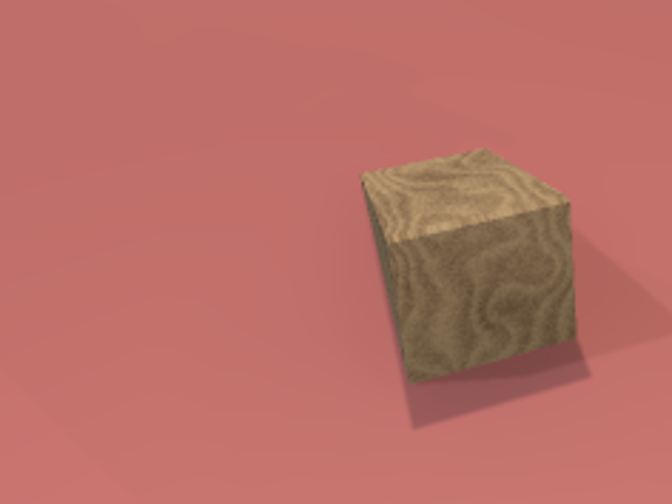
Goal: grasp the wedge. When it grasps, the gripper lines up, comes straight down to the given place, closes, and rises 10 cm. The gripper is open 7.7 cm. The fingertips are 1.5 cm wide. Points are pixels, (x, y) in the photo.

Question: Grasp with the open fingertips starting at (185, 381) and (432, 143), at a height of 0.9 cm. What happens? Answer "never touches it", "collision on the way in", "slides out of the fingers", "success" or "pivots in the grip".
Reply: slides out of the fingers
